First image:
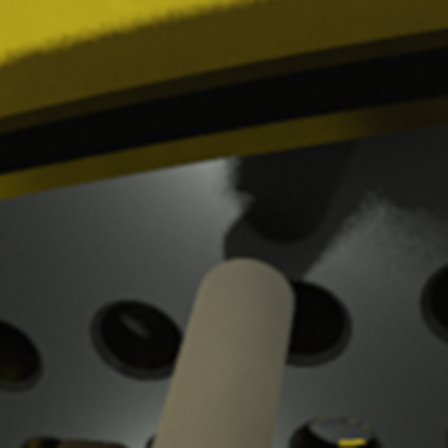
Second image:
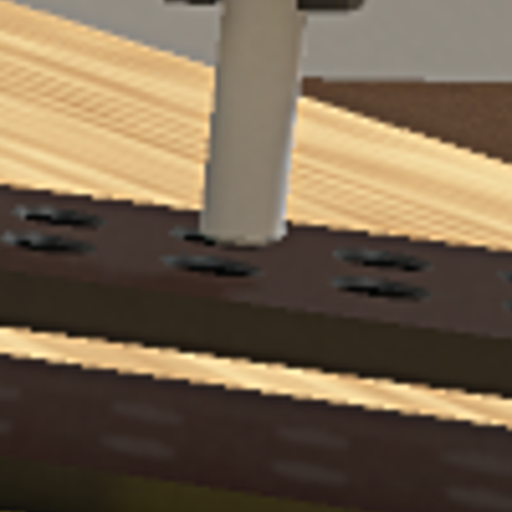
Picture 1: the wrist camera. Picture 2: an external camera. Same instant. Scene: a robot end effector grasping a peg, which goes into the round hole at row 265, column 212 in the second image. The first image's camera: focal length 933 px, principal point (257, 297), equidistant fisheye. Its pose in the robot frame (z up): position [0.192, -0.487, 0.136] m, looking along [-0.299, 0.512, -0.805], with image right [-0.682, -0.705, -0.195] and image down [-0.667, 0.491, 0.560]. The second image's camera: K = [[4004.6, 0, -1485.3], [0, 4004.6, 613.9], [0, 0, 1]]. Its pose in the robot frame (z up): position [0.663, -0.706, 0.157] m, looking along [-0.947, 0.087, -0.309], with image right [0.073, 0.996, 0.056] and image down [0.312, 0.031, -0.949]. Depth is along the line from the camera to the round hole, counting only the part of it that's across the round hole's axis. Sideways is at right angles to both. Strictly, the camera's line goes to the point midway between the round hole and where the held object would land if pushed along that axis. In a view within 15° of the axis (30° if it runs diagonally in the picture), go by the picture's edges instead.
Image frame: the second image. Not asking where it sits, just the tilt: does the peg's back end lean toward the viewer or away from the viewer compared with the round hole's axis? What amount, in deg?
1 deg away

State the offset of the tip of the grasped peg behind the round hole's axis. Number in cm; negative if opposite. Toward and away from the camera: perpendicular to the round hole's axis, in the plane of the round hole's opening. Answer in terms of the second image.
-0.84

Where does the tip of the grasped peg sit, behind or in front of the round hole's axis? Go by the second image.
In front

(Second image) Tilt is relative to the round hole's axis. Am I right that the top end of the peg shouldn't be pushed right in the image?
No

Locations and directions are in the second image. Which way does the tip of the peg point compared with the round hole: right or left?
Right
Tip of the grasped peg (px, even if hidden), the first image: (247, 294)
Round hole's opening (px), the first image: (298, 324)
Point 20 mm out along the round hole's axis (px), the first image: (266, 439)
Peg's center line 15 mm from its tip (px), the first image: (227, 382)
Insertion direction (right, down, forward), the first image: [0.20, -0.56, 0.81]
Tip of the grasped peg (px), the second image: (240, 239)
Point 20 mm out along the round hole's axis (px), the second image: (240, 119)
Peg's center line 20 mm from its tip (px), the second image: (256, 88)
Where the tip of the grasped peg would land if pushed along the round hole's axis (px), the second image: (232, 280)
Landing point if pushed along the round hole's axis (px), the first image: (257, 267)

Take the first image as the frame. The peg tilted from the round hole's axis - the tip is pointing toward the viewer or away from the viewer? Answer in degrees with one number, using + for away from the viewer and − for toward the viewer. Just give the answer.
1

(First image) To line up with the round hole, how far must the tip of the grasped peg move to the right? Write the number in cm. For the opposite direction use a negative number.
0.66

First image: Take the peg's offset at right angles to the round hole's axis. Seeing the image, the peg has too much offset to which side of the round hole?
The left
